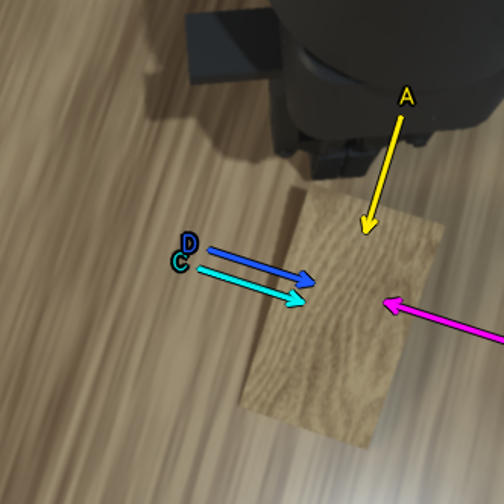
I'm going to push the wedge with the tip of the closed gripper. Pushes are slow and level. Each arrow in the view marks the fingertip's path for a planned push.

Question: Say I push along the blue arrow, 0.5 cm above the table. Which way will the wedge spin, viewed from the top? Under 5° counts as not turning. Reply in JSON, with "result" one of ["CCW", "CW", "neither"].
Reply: {"result": "neither"}
